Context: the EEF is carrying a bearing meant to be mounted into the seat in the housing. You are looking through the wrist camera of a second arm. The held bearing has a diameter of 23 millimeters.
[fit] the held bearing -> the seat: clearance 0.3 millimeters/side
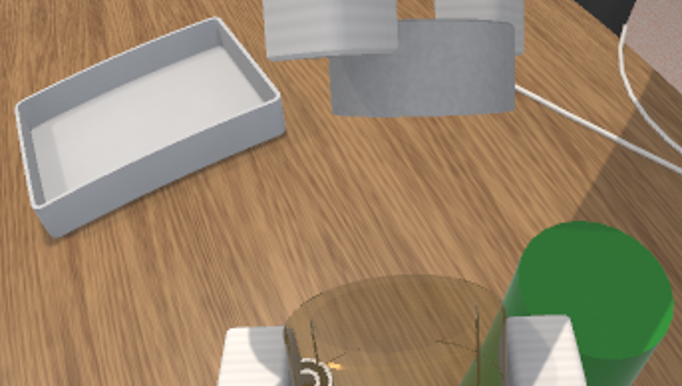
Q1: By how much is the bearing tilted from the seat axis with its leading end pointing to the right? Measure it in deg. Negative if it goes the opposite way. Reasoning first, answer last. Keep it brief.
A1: Leading end at (423, 108)
10 mm back along its center line: (420, 30)
If it were straight, that would be at (416, 30)
The difference has a component of 4.2 px to the right
At about 8.14 px/mm, that's 4.2 / 8.14 = 0.5 mm
Its tail end leans asin(0.5 / 10) = 3° that way, so its leading end points to the left
Answer: -3
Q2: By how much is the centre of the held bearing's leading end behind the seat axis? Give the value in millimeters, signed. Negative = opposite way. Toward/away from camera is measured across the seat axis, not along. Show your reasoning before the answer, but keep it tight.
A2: Leading end at (423, 108), seat at (393, 313)
Gap along the axis ≈ 27.4 mm
Pushed straight in, it lands at (438, 306)
Its miss has a component of 2.8 px away from the viewer
Scale that way ≈ 2.9 px/mm
Offset = 2.8 / 2.9 = 1.0 mm
Answer: 1.0
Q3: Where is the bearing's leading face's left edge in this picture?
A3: (332, 112)
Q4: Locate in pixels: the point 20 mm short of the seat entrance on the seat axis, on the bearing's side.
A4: (379, 170)
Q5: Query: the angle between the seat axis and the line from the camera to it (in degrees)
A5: 66
